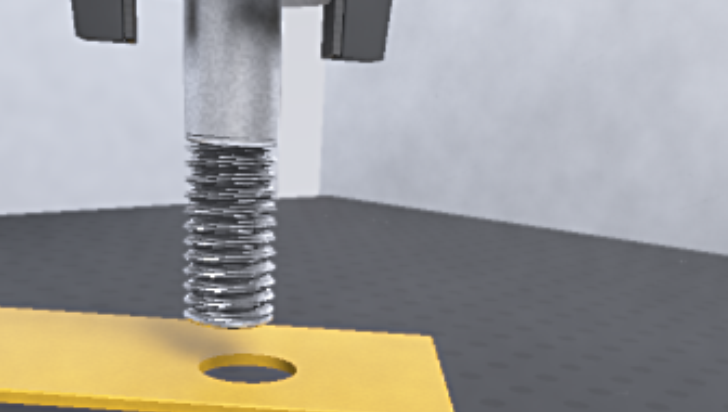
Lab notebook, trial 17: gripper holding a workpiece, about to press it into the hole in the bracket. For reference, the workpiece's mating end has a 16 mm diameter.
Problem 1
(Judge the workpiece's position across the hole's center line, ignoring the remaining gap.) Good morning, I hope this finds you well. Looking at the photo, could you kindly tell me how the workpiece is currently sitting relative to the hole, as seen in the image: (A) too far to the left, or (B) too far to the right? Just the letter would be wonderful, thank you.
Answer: A
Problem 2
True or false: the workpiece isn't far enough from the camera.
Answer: False
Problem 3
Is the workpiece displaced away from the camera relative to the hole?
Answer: Yes
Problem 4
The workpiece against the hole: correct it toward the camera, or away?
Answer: toward the camera
